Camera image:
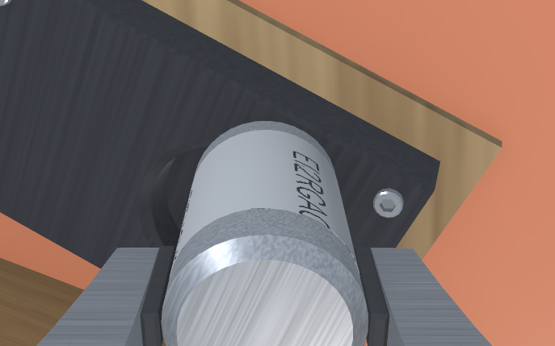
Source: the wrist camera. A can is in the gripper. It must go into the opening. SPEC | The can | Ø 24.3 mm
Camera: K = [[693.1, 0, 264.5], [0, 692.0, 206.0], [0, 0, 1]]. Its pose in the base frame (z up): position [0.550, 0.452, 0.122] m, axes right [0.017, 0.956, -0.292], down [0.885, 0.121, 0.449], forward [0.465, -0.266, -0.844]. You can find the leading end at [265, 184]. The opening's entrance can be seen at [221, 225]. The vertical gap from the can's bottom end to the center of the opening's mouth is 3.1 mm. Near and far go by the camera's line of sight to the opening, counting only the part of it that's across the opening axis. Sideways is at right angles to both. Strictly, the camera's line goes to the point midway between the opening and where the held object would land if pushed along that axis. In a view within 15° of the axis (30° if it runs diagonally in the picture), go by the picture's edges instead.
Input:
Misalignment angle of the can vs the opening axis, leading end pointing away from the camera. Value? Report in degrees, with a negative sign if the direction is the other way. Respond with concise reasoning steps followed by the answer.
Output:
Leading end at [265, 184]
30 mm back along its center line: [265, 273]
If it were straight, that would be at [200, 277]
The difference has a component of 34.4 px closer to the camera
At about 5.84 px/mm, that's 34.4 / 5.84 = 5.9 mm
Its tail end leans asin(5.9 / 30) = 11° that way, so its leading end points farther from the camera
So: 11
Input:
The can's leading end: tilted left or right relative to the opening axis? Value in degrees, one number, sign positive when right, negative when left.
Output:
-13
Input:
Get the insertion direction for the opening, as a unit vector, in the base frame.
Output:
[0.00, 0.00, -1.00]
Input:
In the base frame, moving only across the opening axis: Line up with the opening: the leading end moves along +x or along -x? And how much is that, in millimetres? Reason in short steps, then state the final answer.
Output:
Move right ≈ -2.2 mm, along [0.54, 0.84, 0.00]
Move farther from the camera ≈ 14.8 mm, along [0.84, -0.54, 0.00]
x: -2.2 × 0.54 + 14.8 × 0.84 = 11.2 mm
So: 11.2 mm +x
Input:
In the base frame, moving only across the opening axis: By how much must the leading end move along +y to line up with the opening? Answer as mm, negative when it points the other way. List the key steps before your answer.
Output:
Move right ≈ -2.2 mm, along [0.54, 0.84, 0.00]
Move farther from the camera ≈ 14.8 mm, along [0.84, -0.54, 0.00]
y: -2.2 × 0.84 + 14.8 × -0.54 = -9.8 mm
So: -9.8
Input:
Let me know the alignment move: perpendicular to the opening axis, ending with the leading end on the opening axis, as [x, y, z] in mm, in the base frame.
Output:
[11.3, -9.8, 0.0]
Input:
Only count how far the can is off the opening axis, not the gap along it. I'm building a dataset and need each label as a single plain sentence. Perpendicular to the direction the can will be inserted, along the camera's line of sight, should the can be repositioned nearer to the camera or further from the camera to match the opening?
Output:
It should be repositioned further from the camera.
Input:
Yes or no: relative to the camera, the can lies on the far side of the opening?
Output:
No
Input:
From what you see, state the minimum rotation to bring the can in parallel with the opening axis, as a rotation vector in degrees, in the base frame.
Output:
[17, 3, 0]
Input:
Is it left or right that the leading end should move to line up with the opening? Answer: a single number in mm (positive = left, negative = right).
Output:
2.2
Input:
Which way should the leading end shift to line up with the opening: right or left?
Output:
left
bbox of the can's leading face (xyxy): [206, 128, 323, 236]
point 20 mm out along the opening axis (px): [178, 283]
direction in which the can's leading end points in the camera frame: [0.00, -0.42, 0.91]
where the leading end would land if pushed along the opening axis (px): [270, 176]
